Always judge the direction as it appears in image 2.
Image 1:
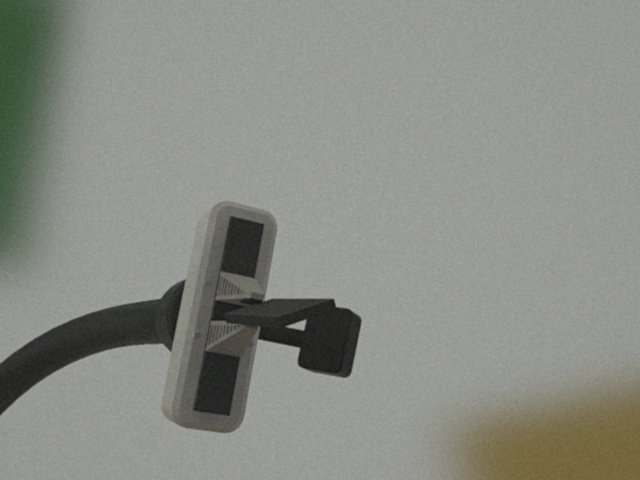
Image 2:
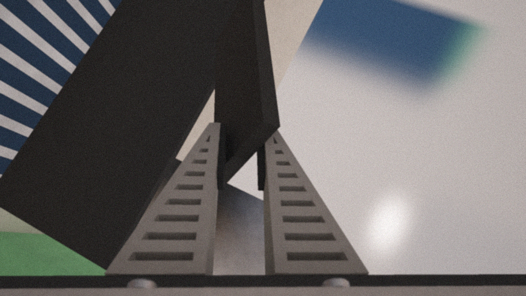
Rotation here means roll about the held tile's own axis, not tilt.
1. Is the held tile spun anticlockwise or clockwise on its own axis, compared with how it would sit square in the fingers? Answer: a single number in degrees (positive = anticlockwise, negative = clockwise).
-27.6
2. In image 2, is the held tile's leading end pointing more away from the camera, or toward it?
away
